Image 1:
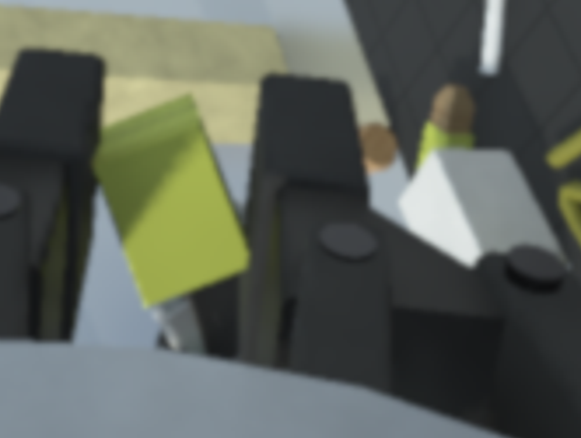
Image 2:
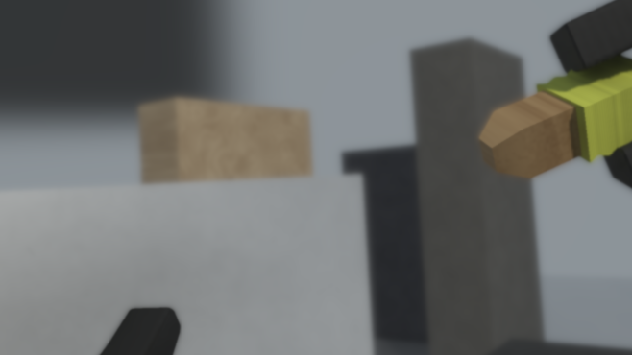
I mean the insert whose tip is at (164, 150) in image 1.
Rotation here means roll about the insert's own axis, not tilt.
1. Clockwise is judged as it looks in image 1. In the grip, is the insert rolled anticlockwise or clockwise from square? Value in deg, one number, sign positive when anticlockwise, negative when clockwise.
27
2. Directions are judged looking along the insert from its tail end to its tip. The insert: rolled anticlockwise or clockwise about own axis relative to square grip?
anticlockwise
